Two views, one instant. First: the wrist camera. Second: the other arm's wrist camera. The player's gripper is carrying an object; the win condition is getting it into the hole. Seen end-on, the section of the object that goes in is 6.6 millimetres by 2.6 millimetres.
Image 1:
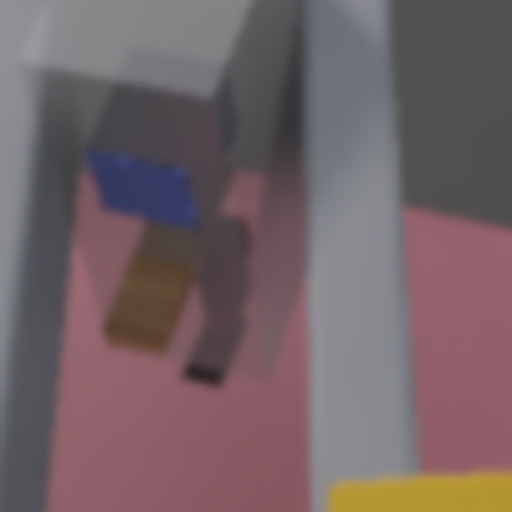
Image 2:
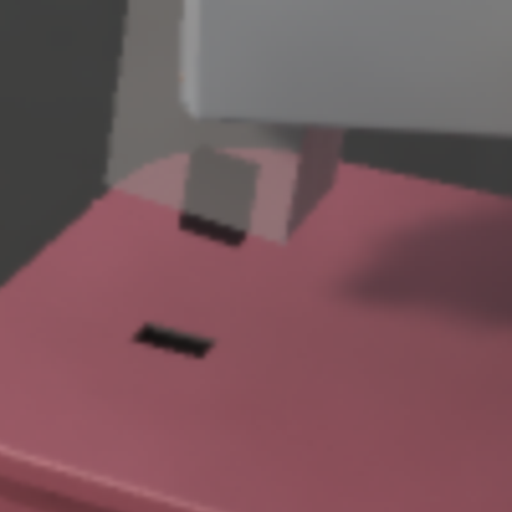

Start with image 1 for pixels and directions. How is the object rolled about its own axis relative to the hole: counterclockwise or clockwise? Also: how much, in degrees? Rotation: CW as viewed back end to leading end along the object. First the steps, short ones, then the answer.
Across its leading end, its midline runs from (219, 299) to (247, 304)
Matched to the hole, that would run from (219, 298) to (247, 305)
So it's rolled about 1° counterclockwise
Answer: Counterclockwise, 1°
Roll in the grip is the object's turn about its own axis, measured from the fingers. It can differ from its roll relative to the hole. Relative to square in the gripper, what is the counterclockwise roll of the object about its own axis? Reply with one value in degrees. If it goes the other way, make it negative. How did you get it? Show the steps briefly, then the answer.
Across its leading end, its midline runs from (219, 299) to (247, 304)
Square in the fingers, that would run from (219, 303) to (248, 301)
So it's rolled about 18° clockwise
Answer: -18
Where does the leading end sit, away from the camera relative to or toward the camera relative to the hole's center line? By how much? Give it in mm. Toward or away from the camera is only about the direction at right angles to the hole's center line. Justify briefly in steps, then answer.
Image 1: leading end at (233, 302), hole at (215, 348)
Image 2: leading end at (212, 233), hole at (173, 340)
Let g be the gap along the axis, d the offset away from image 1's camera, and s the offset to the right in image 1
s ≈ 2.1 mm
In image 1 it looks 3.7 mm out along the axis: 0.59 g + 0.8 d - 0.01 s = 3.7
In image 2 it looks 10.9 mm out along the axis: 0.86 g - 0.01 d + 0.51 s = 10.9
Solving: g = 11.4 mm, d = -3.7 mm
Answer: Toward, 3.7 mm
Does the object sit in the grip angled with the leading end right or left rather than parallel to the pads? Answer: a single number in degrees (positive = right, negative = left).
+3
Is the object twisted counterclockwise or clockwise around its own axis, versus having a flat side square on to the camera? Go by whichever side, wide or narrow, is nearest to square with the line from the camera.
Clockwise
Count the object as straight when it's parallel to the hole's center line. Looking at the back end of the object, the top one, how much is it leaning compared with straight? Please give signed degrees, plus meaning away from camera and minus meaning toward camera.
-6°
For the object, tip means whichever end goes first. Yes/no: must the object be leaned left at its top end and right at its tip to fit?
no
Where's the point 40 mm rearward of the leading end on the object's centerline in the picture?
(168, 7)
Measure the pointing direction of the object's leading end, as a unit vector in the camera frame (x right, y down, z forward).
[0.05, 0.64, 0.77]
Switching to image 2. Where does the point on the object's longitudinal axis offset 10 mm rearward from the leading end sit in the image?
(226, 147)
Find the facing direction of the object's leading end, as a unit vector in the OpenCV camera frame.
[-0.08, 0.84, 0.53]
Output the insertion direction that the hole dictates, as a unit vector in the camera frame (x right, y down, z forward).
[0.02, 0.88, 0.48]
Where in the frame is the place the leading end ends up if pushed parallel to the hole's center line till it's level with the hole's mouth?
(209, 330)
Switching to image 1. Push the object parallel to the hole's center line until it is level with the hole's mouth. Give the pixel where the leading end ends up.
(242, 378)
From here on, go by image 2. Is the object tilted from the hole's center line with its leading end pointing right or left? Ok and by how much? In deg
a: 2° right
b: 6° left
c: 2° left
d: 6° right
b
